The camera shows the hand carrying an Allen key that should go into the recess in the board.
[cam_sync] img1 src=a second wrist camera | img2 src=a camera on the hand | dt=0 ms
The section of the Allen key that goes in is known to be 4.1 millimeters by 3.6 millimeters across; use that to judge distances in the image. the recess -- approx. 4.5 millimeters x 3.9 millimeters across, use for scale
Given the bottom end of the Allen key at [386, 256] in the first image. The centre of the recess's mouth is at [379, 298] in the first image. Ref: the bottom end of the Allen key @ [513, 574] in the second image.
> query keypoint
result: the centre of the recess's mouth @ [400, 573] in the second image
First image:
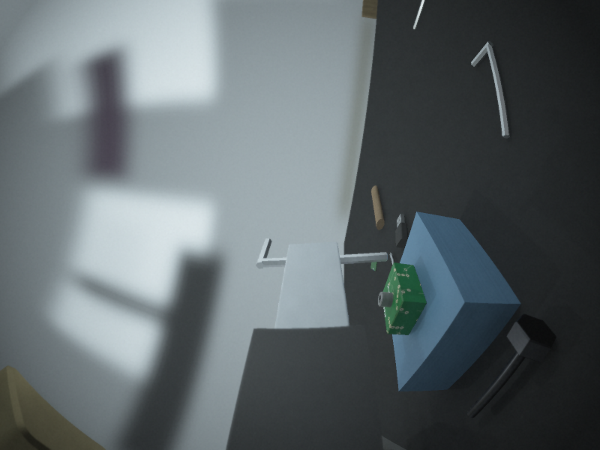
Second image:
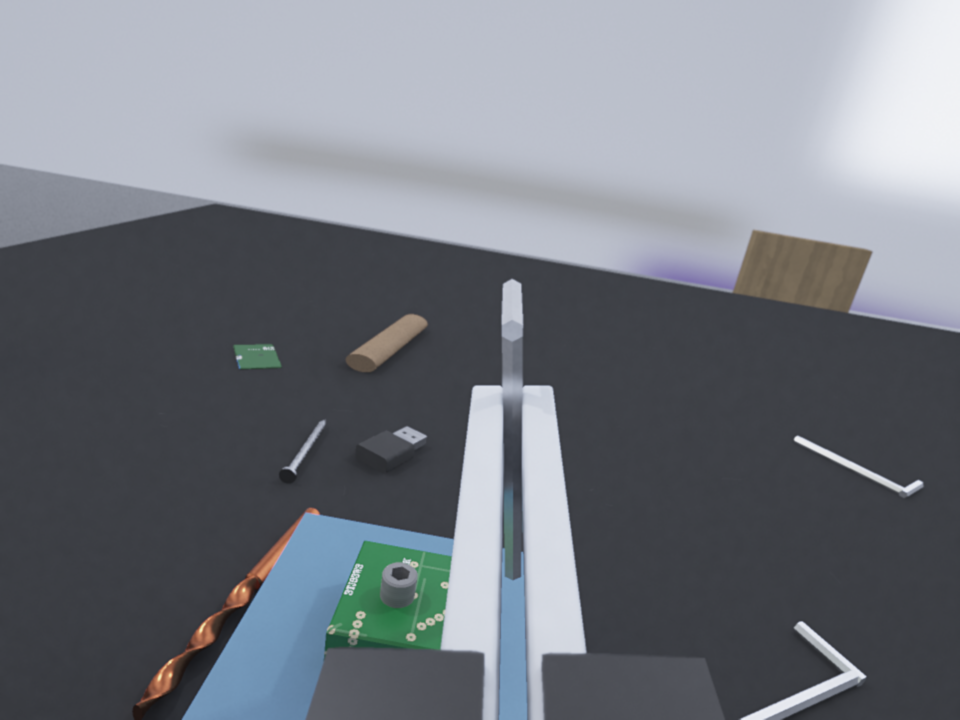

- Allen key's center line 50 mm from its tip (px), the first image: [278, 262]
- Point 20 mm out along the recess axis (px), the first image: [341, 294]
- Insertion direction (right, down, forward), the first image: [0.99, 0.14, -0.09]
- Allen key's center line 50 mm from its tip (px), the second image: [512, 368]
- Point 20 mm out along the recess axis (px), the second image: [410, 495]
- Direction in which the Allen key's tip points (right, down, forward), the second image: [0.03, 0.90, 0.43]
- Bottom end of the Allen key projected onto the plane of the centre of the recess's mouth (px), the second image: [510, 584]
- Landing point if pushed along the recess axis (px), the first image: [392, 257]

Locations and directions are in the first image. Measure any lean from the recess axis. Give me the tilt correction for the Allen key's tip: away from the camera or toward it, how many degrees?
Away from the camera, 2°

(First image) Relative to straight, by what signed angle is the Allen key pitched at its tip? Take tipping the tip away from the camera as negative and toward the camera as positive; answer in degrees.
+2°

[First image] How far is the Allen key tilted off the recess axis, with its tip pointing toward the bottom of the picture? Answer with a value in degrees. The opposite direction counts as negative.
-11

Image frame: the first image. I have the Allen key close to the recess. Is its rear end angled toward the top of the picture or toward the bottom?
Bottom

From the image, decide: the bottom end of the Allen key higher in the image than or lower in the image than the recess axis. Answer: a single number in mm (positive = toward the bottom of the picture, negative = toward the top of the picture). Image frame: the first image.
-21

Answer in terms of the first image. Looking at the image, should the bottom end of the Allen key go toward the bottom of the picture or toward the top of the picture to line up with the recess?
Down

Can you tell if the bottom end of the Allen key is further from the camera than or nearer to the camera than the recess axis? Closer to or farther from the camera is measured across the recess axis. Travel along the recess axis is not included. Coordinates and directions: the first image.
Nearer

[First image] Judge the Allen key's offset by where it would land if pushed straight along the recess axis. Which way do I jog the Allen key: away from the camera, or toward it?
away

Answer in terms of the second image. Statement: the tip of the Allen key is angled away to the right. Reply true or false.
true
